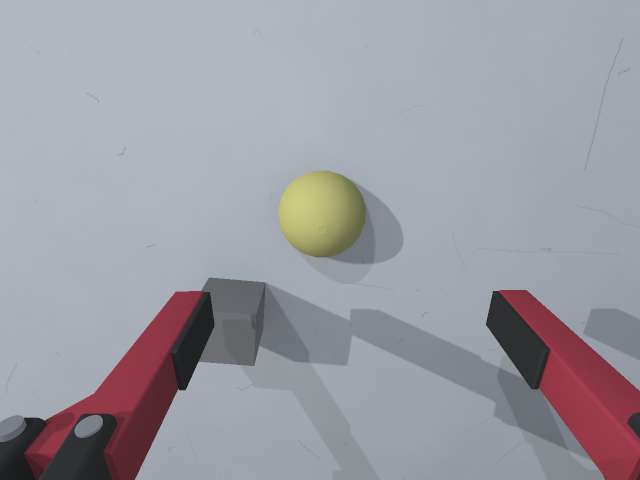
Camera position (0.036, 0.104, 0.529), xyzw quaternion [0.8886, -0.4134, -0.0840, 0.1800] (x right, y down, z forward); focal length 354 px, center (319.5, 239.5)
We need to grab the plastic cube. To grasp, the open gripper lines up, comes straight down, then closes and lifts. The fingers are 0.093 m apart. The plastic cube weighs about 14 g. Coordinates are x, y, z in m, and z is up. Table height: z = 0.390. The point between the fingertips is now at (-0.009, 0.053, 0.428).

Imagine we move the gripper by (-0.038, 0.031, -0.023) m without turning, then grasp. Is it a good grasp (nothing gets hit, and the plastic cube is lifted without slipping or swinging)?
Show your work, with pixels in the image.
Open fingertips: (112, 295) and (340, 294)
Their height above the table: 0.015 m
Way in: clear.
The fingers overlap it by 0.010 m from their tips.
Width at the pads: 0.025 m
Once gripped, the pads press on it head-on.
Weight: about 14 g
Center of mass: (230, 319), 0.011 m horizontally from the middle of where it's gripped
The pads can hold that.
Answer: Yes.

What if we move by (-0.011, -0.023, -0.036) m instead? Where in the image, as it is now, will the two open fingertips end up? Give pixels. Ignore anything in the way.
(264, 306) and (468, 306)

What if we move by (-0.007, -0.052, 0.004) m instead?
(316, 404) and (568, 403)
